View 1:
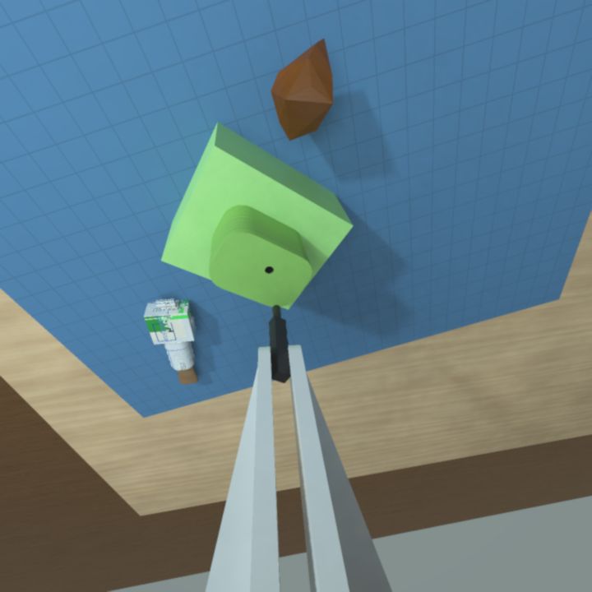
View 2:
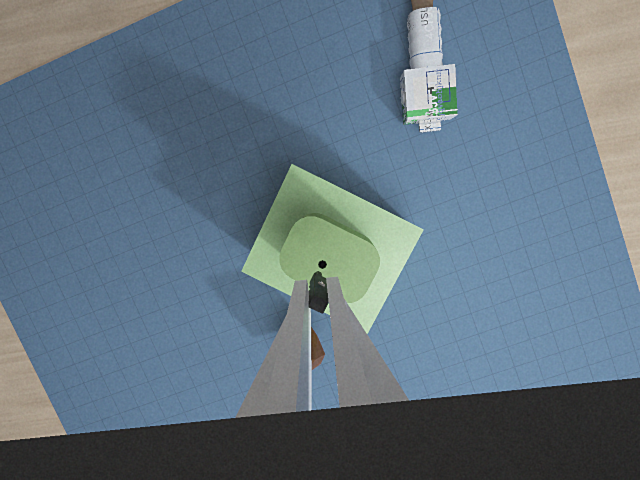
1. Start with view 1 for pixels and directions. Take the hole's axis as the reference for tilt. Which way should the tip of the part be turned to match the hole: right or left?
Left
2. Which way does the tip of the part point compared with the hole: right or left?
Right
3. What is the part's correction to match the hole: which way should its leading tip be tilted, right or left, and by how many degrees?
Left, 3 degrees
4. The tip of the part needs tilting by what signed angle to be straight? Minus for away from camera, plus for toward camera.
+2°
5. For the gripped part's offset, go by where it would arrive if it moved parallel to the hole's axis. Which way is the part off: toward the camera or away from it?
Away from the camera, 1 mm.
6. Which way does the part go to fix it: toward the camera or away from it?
Toward the camera, 1 mm.
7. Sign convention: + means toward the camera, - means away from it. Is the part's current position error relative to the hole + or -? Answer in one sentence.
The error is -.
